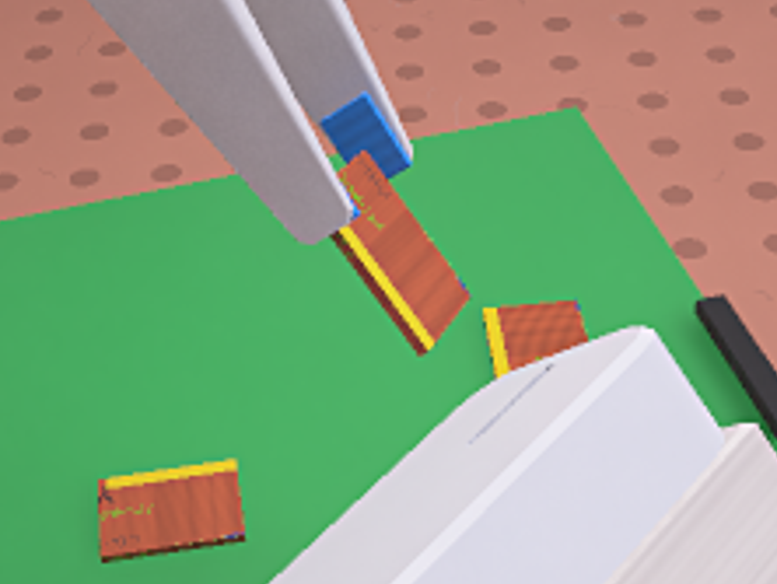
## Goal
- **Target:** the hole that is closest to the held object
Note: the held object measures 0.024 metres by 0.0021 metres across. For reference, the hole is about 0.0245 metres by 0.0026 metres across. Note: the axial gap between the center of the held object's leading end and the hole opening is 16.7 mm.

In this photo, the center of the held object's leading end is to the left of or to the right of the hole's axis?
Left
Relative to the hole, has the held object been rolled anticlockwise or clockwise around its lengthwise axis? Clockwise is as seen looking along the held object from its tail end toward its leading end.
Anticlockwise
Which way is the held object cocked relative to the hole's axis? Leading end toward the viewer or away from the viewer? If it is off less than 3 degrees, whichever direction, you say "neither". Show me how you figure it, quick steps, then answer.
If it were straight, the held object would be seen about 81° from end-on
It's seen about 81° from end-on
Its tail end leans 81 - 81 = 0°
Answer: neither
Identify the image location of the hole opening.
(510, 403)
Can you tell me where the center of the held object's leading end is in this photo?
(446, 325)
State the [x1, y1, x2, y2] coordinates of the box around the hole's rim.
[463, 363, 556, 446]
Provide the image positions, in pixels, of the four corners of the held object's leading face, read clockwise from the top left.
(463, 301), (472, 296), (429, 351), (419, 357)
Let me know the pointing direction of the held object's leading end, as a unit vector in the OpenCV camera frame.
[0.59, 0.78, 0.18]
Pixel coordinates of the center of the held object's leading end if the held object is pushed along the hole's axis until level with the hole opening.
(500, 403)
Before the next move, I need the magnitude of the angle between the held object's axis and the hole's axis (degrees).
2 degrees
